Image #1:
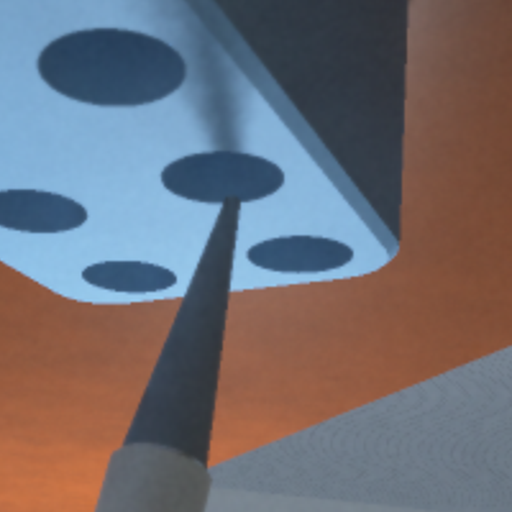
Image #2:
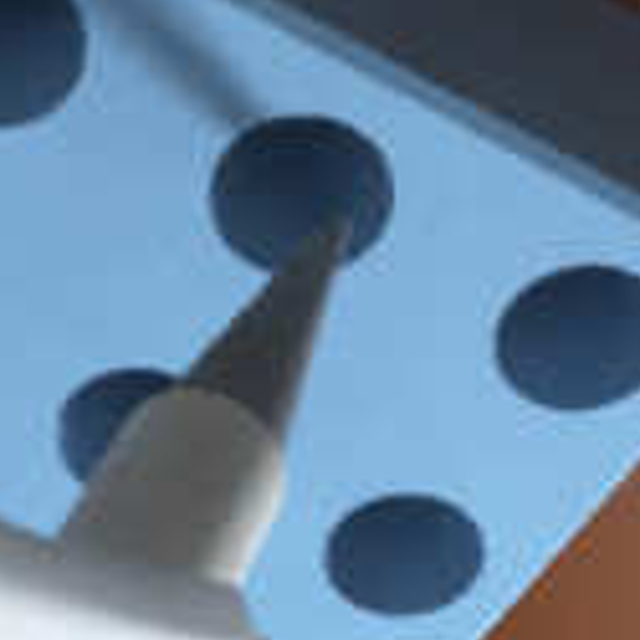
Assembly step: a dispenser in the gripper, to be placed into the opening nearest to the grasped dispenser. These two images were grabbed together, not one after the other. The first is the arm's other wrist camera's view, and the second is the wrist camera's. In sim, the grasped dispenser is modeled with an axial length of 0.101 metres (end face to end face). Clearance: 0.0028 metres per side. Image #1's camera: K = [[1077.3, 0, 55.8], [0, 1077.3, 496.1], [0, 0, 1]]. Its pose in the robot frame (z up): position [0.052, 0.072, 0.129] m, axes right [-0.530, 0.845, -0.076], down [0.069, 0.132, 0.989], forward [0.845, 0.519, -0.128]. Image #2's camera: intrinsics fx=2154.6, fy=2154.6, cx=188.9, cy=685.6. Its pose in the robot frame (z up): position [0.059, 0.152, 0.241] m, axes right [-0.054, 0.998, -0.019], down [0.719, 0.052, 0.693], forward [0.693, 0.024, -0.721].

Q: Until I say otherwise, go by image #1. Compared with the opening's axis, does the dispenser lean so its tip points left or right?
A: right
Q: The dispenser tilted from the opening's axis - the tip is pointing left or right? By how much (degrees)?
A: 9.8° right
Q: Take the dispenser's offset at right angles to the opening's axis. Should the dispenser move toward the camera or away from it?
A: toward
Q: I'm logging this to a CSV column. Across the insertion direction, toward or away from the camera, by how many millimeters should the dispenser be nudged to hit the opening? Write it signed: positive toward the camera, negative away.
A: 3.5
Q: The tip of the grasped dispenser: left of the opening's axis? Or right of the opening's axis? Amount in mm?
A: 1.7 mm right
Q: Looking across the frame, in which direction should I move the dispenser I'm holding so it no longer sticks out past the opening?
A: To the left.
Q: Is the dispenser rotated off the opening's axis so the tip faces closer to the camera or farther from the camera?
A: farther
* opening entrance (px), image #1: (222, 179)
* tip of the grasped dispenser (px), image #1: (232, 200)
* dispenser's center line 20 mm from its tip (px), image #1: (201, 317)
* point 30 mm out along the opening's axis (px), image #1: (210, 384)
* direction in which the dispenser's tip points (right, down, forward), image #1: [0.27, -0.90, 0.33]
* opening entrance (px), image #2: (301, 198)
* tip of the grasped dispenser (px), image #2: (337, 224)
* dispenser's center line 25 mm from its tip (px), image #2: (265, 352)
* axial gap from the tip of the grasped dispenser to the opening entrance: 1.7 mm
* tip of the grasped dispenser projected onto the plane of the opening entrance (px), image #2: (337, 215)
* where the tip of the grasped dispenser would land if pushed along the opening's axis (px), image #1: (233, 189)
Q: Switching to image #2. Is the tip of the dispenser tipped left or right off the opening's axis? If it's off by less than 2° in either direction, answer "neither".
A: right
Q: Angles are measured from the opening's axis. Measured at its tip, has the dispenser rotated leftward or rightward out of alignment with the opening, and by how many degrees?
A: Rightward, 15.7°
